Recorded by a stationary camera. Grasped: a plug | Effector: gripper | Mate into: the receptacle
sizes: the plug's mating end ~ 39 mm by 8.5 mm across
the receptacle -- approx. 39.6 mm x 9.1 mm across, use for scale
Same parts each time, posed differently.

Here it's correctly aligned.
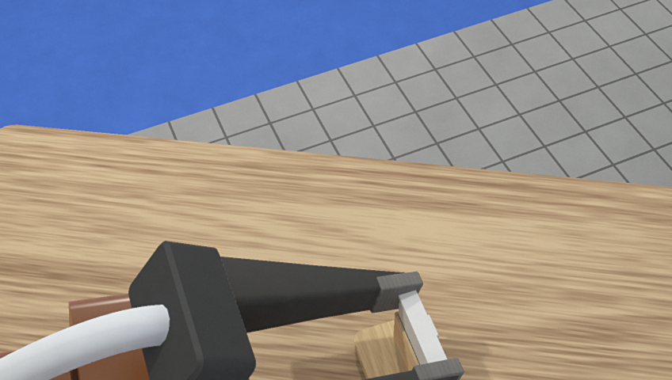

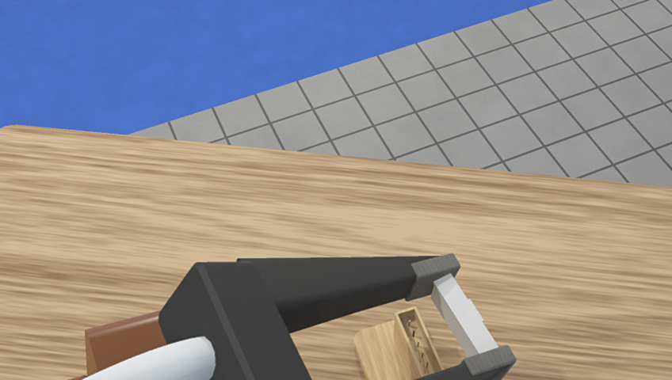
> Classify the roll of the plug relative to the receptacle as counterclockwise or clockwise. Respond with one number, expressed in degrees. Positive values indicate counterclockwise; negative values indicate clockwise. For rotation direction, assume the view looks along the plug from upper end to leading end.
9
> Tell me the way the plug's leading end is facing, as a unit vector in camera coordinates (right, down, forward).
[-0.01, 0.51, 0.86]

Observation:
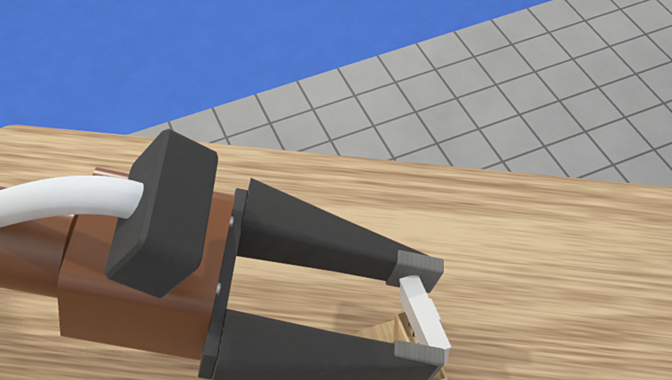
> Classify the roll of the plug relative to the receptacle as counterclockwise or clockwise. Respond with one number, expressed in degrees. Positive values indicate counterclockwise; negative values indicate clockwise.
0
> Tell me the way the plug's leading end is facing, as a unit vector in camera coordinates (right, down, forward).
[0.03, 0.62, 0.79]

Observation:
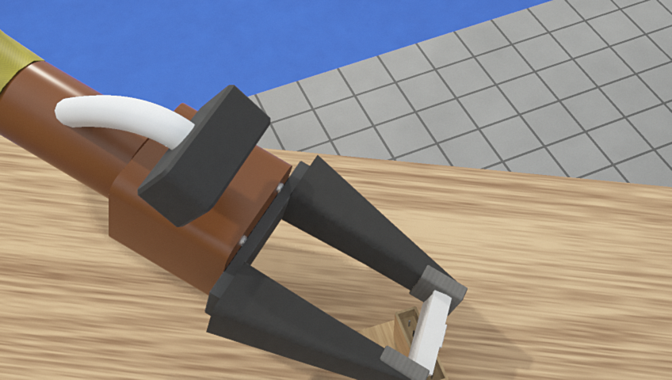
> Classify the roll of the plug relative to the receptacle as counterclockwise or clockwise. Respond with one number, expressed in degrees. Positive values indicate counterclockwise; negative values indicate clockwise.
-35
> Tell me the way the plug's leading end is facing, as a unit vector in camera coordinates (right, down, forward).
[-0.25, 0.46, 0.85]

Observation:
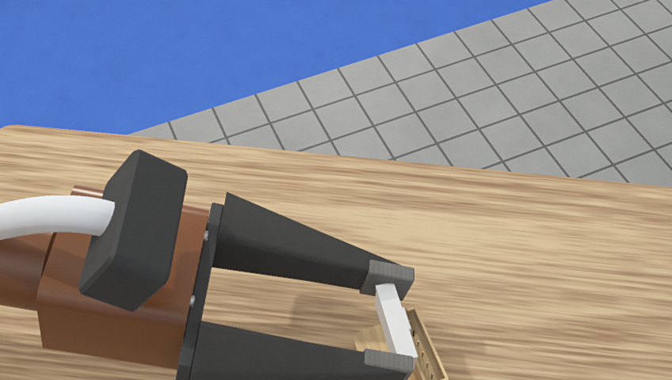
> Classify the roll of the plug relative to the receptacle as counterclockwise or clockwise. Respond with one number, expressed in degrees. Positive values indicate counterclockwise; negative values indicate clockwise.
-5
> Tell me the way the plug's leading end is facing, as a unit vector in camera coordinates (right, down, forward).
[-0.01, 0.60, 0.80]

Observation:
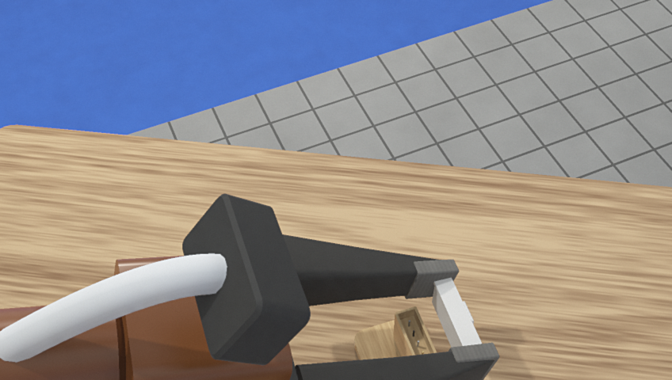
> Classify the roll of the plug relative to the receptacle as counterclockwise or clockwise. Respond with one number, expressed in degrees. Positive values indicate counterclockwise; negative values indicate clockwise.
-2
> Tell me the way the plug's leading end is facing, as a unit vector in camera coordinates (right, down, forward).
[-0.01, 0.66, 0.75]

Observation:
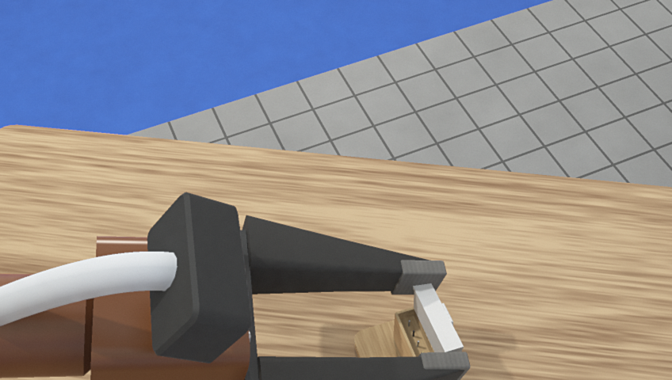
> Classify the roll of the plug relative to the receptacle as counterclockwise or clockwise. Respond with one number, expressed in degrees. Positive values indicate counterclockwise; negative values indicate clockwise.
-1
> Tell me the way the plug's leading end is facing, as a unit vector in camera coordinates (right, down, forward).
[0.06, 0.71, 0.70]

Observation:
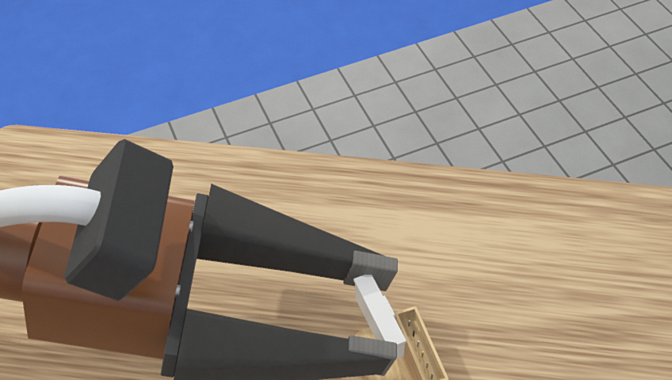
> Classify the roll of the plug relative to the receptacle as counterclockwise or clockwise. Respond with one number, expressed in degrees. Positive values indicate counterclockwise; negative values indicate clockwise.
5
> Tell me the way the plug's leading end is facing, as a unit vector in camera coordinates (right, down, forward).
[0.03, 0.61, 0.79]
